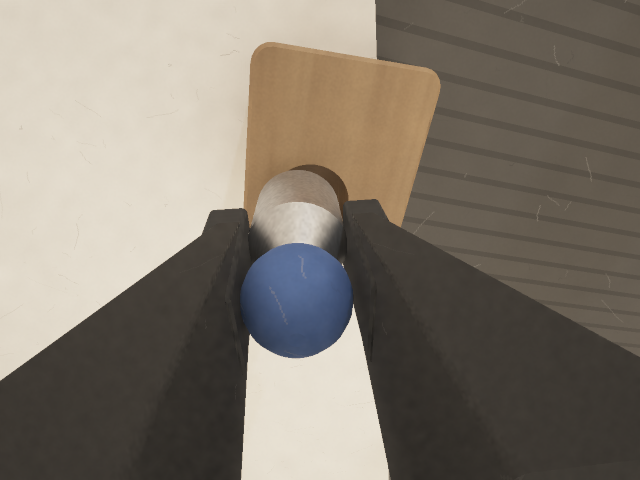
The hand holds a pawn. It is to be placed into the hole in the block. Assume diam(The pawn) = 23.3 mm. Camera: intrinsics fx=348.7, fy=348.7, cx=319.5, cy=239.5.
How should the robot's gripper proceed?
Swing the pawn's back end 2° to the right, pivoting on its leading end. Move the pawn 3.6 mm to the right and 0.7 mm away from the viewer. Then slide it straight in.
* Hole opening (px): (309, 202)
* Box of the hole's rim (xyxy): [269, 164, 348, 237]
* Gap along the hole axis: 4.4 mm
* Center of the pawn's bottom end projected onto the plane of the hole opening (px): (297, 202)
